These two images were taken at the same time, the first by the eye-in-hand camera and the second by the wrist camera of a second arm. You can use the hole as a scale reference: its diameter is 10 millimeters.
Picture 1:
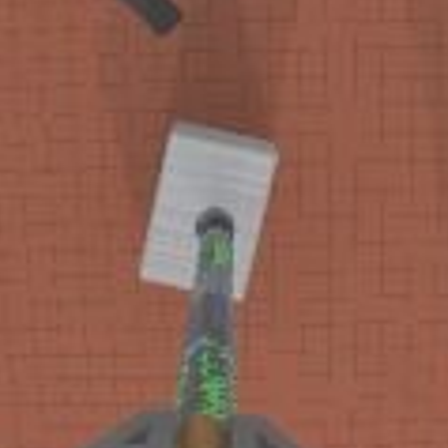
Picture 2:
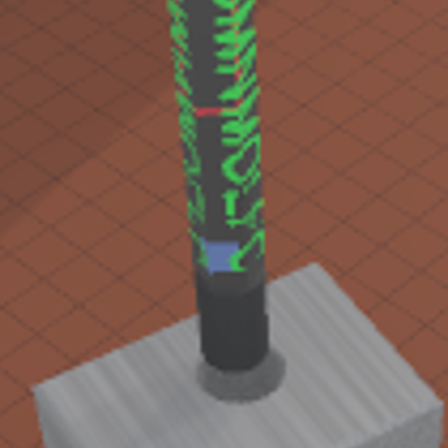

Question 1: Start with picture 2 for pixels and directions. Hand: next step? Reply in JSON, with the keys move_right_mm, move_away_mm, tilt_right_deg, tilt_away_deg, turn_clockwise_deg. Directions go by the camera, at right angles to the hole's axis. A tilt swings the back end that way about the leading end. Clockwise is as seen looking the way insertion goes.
{"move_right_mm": 0.5, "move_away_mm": -0.7, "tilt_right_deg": 0, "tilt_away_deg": 0, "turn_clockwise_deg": 0}
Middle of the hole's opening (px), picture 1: [214, 228]
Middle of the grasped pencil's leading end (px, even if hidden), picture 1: [217, 229]
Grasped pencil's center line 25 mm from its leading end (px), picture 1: [216, 251]
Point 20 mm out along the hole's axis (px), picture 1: [213, 244]
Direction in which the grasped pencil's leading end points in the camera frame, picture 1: [0.04, -0.22, 0.97]
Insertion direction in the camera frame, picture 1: [0.04, -0.22, 0.97]
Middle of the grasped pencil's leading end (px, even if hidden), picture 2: [235, 353]
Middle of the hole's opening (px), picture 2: [240, 369]
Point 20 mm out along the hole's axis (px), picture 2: [232, 243]
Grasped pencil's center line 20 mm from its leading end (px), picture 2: [226, 224]
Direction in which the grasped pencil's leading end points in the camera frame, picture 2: [0.00, 0.63, 0.78]
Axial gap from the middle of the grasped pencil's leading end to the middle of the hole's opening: 2.1 mm
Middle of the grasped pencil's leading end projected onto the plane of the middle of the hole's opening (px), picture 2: [236, 365]
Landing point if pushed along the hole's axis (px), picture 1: [218, 228]
